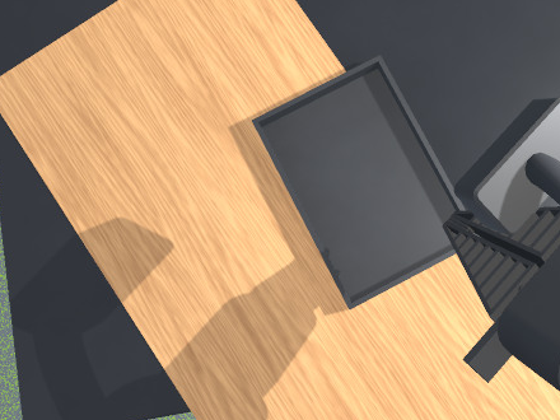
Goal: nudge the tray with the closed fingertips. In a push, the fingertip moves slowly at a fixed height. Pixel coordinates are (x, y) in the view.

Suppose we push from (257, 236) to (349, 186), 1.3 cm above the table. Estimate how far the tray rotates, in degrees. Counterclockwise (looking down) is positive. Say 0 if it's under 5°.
0
